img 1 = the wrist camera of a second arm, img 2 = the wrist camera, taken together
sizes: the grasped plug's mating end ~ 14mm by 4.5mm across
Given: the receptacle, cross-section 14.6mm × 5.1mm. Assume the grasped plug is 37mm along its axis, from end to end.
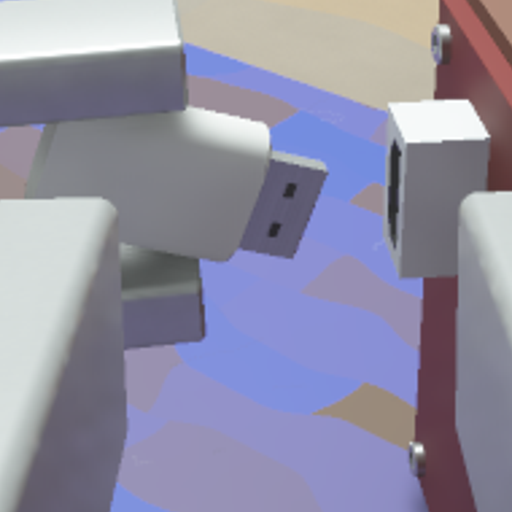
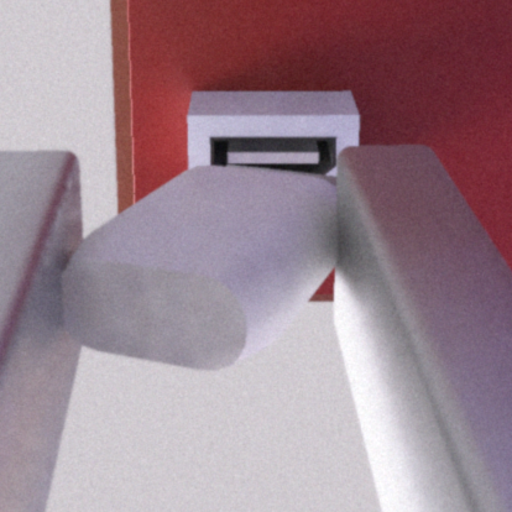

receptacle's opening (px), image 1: (393, 191)
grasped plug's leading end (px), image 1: (307, 207)
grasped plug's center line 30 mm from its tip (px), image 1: (93, 162)
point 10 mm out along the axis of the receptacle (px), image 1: (321, 196)
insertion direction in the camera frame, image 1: [0.99, -0.05, 0.14]
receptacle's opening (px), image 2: (273, 159)
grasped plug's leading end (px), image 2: (287, 189)
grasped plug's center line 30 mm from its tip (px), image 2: (180, 284)
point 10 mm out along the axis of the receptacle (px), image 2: (274, 188)
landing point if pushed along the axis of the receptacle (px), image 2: (283, 155)
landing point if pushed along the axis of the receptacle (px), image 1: (394, 202)

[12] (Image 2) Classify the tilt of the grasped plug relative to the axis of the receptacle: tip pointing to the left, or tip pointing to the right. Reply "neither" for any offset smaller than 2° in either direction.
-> right

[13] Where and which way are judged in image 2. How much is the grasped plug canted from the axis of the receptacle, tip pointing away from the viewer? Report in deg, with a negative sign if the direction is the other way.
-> 5.5

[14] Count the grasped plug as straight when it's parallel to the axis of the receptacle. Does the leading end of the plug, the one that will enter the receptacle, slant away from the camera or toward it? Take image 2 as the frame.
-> away

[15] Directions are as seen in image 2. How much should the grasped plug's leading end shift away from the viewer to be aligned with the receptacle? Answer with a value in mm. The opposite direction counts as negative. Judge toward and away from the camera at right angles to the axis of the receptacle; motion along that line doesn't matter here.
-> 0.5
